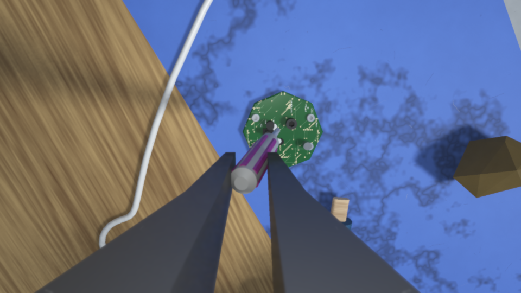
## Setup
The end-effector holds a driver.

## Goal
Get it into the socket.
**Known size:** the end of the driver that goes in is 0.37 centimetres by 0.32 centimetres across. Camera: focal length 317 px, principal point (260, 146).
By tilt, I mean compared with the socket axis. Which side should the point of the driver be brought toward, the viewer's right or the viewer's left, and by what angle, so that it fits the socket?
The viewer's left, 12°

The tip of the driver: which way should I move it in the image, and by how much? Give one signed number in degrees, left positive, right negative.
12°

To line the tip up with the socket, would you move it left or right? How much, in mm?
right, 12 mm

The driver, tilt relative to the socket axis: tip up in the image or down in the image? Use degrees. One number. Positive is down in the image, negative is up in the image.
-1

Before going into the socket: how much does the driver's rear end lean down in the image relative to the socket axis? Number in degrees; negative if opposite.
1

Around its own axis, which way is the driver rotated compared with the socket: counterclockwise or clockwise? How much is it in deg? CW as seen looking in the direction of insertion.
Hard to tell from this view: probably between 42 degrees clockwise and 7 degrees counterclockwise. A closer look or another angle would help.

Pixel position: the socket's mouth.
(291, 124)

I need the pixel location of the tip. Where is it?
(277, 129)

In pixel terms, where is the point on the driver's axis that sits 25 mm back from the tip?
(271, 139)

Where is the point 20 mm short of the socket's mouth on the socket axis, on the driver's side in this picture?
(294, 129)

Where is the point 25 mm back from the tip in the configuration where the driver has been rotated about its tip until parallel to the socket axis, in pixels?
(279, 138)

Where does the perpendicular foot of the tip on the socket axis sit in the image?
(295, 130)

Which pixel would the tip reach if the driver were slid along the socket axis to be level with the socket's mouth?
(275, 123)
